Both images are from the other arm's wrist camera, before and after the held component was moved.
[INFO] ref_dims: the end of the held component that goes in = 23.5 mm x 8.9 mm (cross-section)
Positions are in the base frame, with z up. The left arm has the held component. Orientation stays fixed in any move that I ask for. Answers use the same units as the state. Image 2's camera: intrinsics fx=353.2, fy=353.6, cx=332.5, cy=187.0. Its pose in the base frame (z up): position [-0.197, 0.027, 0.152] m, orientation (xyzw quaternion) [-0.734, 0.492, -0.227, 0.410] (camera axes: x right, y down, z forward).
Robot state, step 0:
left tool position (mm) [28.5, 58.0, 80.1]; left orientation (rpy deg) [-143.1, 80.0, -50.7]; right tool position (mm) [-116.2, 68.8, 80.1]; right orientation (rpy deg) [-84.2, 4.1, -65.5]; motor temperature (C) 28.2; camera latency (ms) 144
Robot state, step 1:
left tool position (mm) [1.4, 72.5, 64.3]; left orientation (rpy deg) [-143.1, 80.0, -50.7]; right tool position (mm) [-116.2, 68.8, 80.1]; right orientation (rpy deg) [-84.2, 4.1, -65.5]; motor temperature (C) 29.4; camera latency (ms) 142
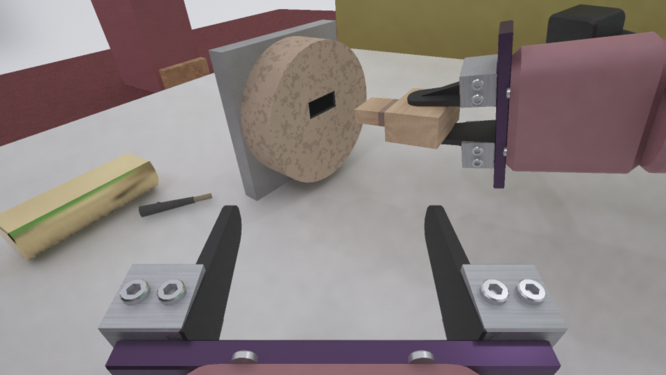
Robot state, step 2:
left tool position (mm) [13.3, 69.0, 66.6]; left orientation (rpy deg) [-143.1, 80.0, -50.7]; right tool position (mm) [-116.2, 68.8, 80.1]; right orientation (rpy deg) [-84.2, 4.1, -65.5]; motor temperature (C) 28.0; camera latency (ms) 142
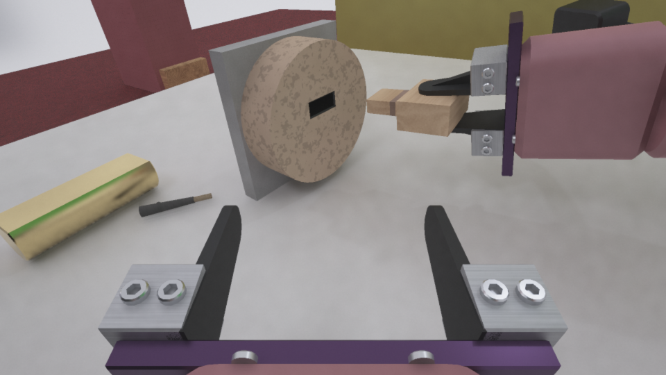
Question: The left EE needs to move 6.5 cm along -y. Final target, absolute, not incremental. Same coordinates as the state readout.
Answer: [13.3, 4.0, 66.6]

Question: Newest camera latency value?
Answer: 142 ms
